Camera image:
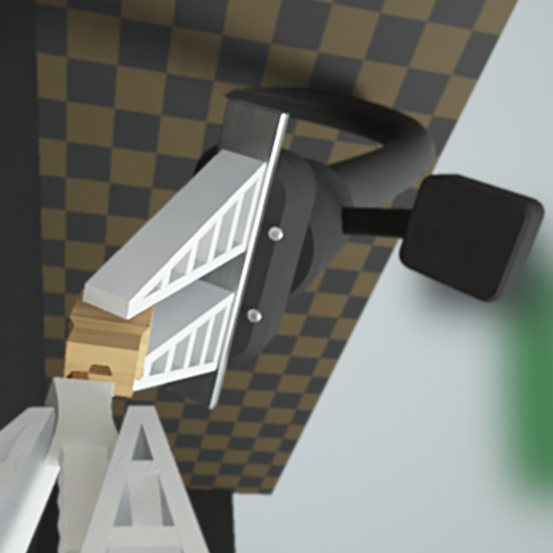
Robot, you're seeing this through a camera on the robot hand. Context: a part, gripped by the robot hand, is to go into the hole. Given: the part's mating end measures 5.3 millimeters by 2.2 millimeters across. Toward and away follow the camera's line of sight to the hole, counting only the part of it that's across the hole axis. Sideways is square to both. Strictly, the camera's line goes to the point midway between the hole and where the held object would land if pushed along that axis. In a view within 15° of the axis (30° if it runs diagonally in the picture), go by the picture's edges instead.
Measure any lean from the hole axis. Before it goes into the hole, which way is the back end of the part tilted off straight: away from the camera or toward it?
The back end is tilted 4° away from the camera.
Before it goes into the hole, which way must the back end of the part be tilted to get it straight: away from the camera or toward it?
The back end must be tilted 4° toward the camera.
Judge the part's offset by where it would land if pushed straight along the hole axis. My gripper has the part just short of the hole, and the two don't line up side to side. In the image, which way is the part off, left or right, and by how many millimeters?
Left, 4 mm
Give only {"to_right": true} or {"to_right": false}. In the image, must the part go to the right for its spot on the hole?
{"to_right": true}
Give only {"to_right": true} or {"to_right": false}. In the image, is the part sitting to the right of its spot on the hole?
{"to_right": false}
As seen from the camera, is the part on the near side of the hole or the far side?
near
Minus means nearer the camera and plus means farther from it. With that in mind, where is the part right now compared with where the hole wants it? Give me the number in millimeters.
-4 mm
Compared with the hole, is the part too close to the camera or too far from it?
Too close
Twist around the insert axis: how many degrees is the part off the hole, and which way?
10°, clockwise
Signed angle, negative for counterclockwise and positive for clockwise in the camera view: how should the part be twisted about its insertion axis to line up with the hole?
-10°
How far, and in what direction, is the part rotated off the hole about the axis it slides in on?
10 degrees clockwise
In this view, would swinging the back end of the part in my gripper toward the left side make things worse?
No
